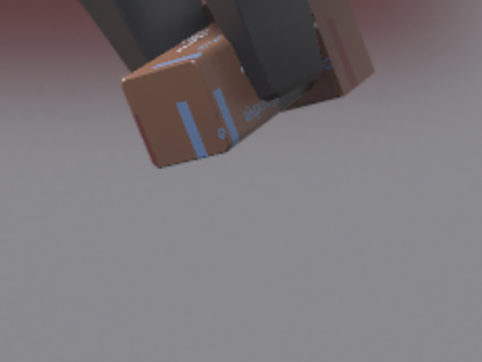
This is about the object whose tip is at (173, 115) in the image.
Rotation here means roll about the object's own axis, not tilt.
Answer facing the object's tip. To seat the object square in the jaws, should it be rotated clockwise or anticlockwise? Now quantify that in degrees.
6° anticlockwise
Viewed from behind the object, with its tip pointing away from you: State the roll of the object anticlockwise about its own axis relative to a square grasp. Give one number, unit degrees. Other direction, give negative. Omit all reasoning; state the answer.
6
